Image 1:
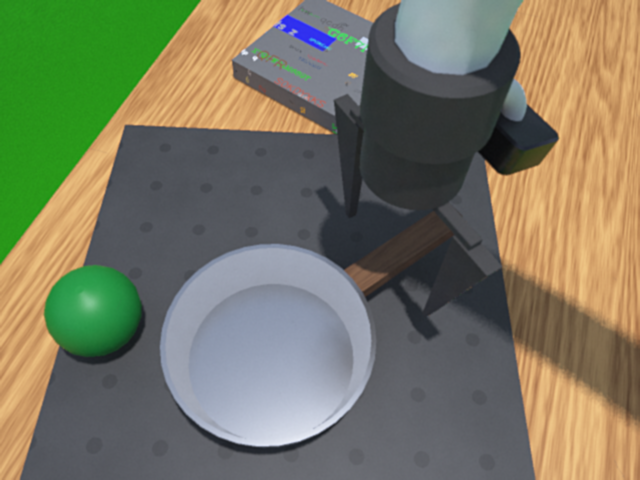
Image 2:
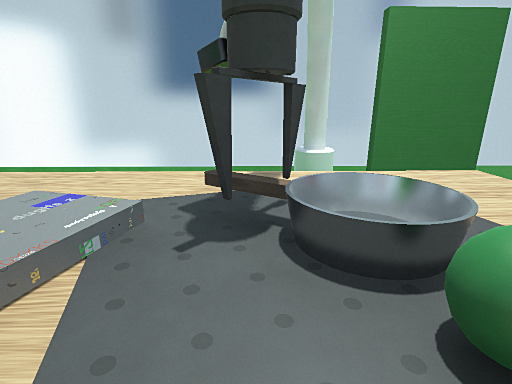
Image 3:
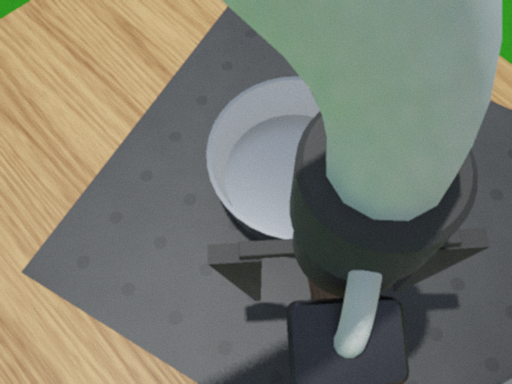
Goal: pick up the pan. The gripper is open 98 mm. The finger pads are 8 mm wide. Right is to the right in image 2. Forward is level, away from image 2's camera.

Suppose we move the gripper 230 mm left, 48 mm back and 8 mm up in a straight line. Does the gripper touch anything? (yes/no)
yes
